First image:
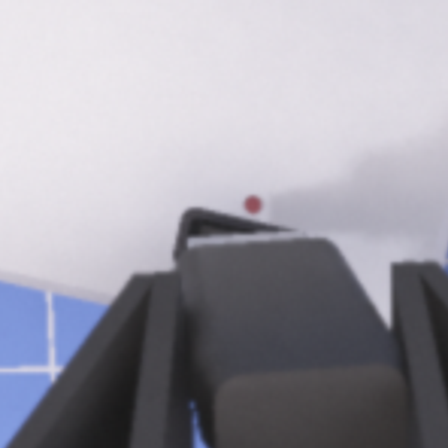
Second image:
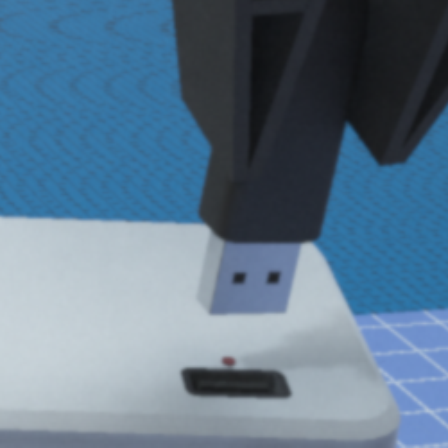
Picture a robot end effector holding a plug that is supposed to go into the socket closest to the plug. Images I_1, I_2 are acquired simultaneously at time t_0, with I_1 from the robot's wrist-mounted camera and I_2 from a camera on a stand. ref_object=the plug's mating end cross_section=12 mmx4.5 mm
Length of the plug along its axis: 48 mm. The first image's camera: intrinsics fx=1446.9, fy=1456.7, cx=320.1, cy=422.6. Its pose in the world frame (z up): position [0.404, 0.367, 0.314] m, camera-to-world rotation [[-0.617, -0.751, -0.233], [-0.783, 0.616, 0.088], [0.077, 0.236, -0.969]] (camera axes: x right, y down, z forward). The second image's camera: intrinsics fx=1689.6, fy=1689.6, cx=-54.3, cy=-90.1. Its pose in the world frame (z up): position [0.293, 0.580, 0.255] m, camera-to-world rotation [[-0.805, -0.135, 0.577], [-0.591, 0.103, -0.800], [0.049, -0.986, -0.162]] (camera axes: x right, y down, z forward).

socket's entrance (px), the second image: (235,383)
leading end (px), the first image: (247,255)
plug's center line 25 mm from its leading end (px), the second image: (277,140)
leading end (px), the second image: (240,306)
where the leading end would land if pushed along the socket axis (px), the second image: (233,374)
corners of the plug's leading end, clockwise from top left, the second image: (194,299), (271,297), (286,314), (209,316)

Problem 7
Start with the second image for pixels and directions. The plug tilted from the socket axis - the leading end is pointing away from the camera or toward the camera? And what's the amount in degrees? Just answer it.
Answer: toward, 2°

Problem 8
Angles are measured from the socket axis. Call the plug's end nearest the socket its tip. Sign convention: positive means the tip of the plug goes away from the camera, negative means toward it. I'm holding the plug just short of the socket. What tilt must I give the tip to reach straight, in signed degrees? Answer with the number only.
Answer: 2
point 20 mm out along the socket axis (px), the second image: (250,252)
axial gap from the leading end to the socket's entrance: 1.1 cm
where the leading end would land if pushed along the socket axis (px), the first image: (247,231)
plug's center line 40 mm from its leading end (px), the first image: (298,386)
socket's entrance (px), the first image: (242,250)

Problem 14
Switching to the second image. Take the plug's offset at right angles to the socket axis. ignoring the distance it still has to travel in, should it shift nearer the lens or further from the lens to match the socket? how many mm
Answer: nearer the lens, 2 mm

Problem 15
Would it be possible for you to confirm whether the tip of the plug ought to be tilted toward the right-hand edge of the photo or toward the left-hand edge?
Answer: It ought to be tilted toward the right-hand edge.

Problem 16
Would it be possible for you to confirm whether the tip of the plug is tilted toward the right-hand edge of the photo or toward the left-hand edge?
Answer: It is tilted toward the left-hand edge.

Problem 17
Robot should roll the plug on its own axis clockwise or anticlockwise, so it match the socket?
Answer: clockwise

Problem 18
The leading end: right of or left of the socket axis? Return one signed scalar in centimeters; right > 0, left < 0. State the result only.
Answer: 0.0
